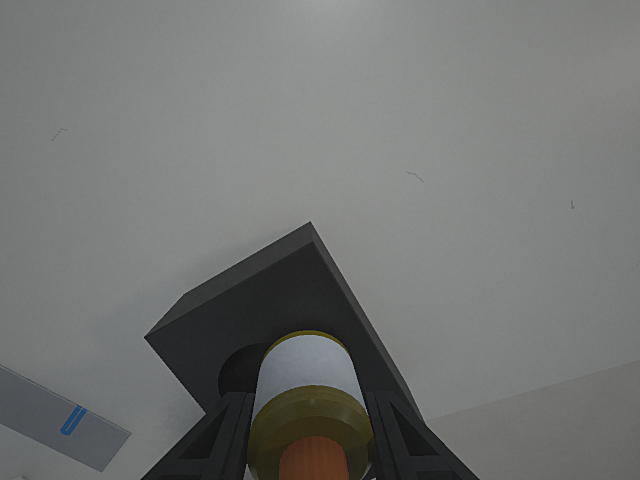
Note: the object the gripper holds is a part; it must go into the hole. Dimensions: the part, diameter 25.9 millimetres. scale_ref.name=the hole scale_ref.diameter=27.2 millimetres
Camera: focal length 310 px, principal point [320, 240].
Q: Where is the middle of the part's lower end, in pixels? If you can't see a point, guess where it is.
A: [306, 367]

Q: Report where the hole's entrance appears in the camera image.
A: [265, 384]

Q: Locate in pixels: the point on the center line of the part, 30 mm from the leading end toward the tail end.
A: [313, 466]

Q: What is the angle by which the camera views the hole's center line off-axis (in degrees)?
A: 39 degrees

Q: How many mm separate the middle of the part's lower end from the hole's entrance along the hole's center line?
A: 0.5 mm

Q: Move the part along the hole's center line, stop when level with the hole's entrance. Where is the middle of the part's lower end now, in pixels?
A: [306, 366]

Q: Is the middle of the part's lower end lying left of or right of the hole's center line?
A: Right

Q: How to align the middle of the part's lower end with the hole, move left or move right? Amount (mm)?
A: Left, 11.3 mm

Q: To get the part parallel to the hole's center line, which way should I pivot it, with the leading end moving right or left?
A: Right

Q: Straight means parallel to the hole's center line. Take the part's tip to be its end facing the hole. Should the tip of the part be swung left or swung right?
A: It should be swung right.

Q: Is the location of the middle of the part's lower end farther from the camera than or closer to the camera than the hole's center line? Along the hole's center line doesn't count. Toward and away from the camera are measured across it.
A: Closer
